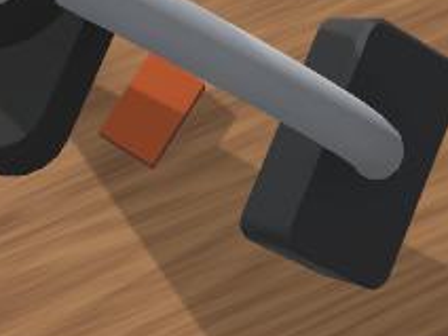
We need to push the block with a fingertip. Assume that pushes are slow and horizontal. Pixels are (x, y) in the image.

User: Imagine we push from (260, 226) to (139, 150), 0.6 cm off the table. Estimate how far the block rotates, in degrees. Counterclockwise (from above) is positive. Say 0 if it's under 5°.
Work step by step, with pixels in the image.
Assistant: In the image, it goes mostly left.
The center of mass is at (152, 110).
The push's line passes below the center of mass.
Pushing left, below the center of mass, turns it clockwise.
Answer: -36
